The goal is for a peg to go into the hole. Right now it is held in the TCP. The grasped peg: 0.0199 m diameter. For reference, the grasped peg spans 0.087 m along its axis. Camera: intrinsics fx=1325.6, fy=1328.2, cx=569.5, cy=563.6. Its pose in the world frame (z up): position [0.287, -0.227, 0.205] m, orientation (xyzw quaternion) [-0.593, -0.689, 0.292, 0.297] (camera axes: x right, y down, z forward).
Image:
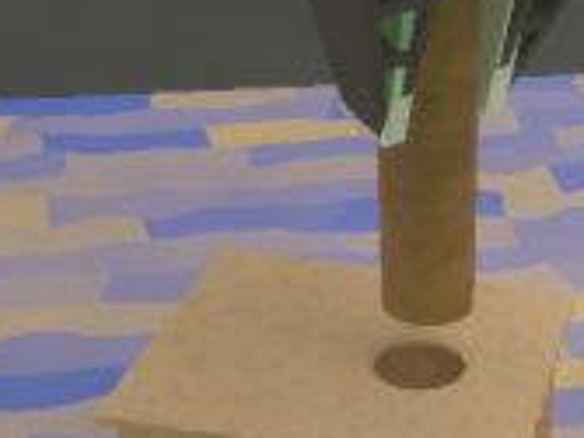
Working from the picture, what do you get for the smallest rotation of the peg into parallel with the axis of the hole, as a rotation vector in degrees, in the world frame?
[0, 0, 0]

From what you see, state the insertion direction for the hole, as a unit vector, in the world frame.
[0.00, 0.00, -1.00]

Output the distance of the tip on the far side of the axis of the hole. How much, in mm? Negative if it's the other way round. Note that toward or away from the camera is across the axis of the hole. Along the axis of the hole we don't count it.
0

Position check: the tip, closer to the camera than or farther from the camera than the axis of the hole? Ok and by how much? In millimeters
0 mm

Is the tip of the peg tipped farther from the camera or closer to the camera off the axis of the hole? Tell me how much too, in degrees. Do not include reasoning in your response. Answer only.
0°
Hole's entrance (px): (419, 359)
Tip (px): (428, 302)
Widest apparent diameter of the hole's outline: 93 px
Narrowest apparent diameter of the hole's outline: 50 px
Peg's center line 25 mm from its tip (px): (427, 193)
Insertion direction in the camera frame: [-0.06, 0.75, 0.65]
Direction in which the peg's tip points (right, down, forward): [-0.07, 0.76, 0.65]
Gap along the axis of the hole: 14 mm
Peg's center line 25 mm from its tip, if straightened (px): (427, 193)
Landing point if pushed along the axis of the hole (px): (428, 358)
